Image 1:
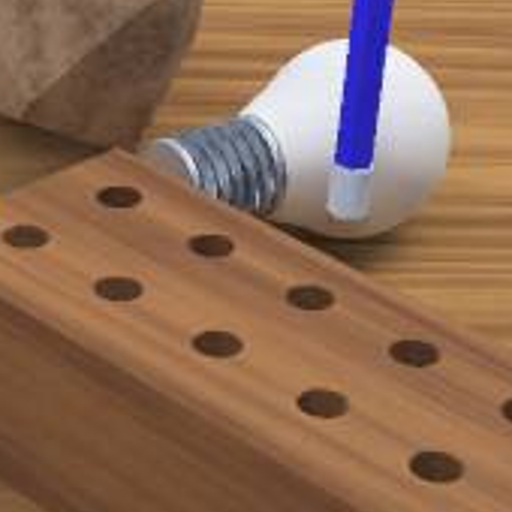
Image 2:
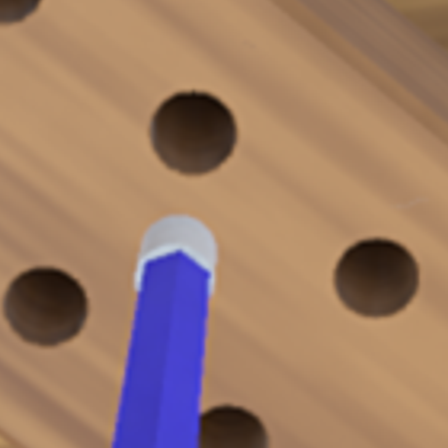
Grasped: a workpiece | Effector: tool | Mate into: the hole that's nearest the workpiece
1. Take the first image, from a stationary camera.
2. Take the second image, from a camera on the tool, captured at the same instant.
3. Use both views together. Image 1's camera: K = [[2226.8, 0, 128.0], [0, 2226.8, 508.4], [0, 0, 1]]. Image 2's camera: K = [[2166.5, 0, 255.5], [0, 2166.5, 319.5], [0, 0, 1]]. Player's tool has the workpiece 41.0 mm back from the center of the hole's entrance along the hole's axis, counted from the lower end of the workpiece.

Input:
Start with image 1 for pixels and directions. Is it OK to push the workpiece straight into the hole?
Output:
Yes. It's lined up and straight, so push it straight in.
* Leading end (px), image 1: (346, 213)
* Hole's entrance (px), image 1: (322, 402)
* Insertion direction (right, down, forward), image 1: [-0.05, 0.81, 0.59]
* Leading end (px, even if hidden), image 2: (179, 247)
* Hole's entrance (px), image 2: (193, 133)
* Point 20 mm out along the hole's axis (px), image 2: (187, 186)
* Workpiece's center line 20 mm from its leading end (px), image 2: (169, 321)
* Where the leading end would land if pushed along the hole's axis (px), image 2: (193, 129)
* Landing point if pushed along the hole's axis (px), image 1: (322, 404)
